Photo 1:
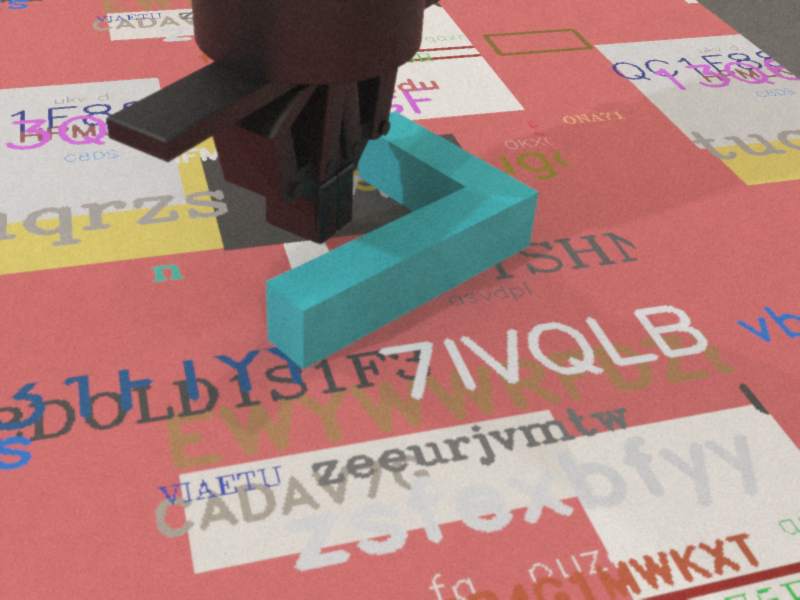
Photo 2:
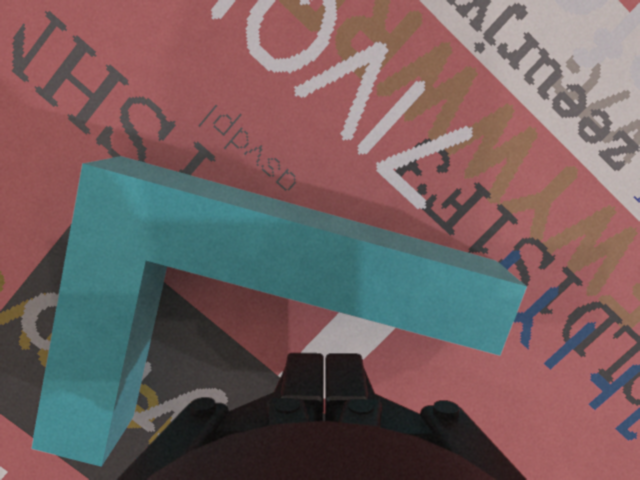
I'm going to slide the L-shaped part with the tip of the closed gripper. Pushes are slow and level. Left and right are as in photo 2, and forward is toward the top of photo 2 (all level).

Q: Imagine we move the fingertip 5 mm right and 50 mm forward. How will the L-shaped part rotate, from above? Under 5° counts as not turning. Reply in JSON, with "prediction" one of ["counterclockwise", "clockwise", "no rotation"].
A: {"prediction": "counterclockwise"}

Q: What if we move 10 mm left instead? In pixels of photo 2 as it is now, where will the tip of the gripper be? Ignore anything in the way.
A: (280, 393)

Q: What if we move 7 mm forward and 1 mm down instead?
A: (324, 364)

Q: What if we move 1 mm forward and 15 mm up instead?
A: (324, 429)

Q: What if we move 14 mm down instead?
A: (324, 367)
